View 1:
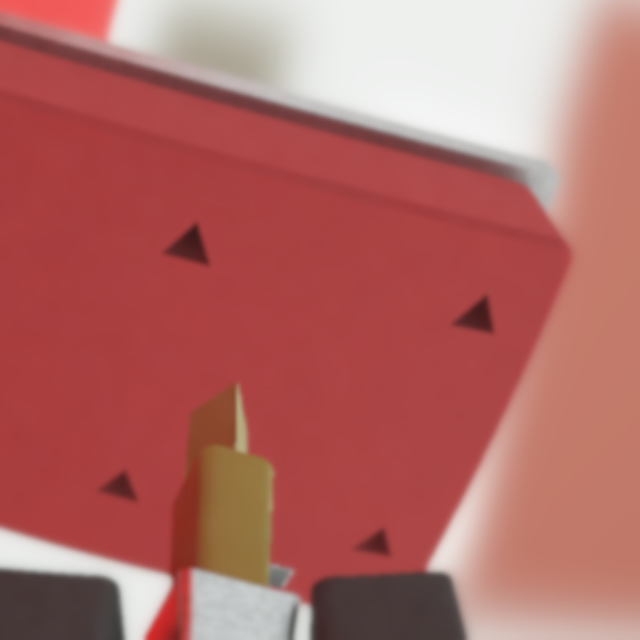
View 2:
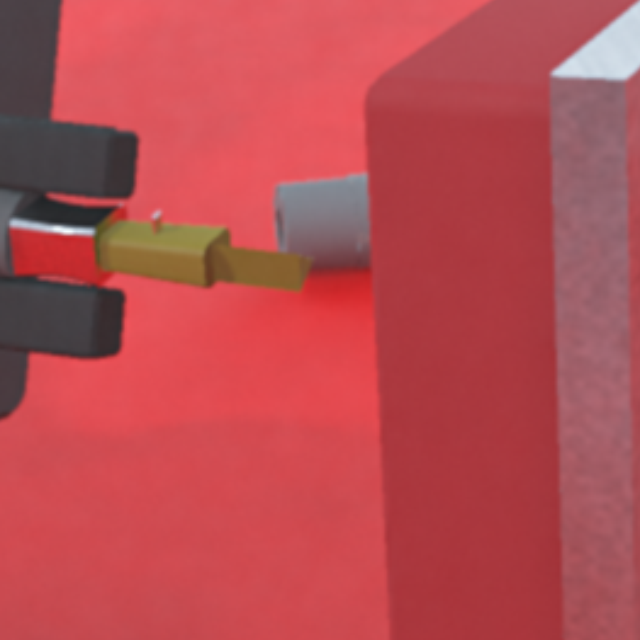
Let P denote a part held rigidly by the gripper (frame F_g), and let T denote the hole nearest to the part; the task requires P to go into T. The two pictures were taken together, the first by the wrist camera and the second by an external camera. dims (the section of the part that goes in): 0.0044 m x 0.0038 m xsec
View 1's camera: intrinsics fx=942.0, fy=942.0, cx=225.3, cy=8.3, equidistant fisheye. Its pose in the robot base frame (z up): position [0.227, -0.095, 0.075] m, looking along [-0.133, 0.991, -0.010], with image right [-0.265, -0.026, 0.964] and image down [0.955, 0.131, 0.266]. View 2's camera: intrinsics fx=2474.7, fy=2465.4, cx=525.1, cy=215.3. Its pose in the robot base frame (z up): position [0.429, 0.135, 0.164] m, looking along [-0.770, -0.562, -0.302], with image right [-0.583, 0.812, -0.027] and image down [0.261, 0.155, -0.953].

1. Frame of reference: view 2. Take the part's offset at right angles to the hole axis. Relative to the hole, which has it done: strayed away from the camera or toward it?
toward
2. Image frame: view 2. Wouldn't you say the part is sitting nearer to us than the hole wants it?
Yes
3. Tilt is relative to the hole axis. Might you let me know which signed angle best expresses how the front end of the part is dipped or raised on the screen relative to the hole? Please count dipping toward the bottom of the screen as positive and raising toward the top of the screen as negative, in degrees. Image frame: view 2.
+2°
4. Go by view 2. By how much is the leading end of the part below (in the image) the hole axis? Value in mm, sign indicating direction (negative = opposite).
-4.6
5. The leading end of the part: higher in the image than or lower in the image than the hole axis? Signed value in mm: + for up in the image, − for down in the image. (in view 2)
4.6
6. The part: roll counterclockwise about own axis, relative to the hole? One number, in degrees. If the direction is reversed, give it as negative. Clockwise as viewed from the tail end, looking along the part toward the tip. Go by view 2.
-6
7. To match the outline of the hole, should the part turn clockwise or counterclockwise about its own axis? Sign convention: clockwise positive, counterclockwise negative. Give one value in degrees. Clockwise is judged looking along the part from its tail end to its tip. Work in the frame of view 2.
-6
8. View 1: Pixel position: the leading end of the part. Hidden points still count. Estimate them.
(224, 407)
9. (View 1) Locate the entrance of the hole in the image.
(189, 247)
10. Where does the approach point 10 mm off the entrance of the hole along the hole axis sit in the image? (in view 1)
(179, 293)
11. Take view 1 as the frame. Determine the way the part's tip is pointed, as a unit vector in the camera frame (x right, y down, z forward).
[0.02, -0.18, 0.98]
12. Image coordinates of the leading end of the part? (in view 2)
(304, 268)
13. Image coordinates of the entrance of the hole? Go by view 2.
(536, 332)
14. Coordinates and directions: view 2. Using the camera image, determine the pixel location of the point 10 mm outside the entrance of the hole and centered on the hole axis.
(443, 324)
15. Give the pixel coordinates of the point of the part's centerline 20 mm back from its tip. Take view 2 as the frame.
(130, 247)
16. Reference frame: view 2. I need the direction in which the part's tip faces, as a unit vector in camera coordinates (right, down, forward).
[0.95, 0.11, -0.29]
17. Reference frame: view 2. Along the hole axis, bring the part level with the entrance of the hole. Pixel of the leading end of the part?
(533, 286)
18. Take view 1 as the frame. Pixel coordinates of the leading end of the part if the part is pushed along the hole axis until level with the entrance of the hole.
(239, 264)
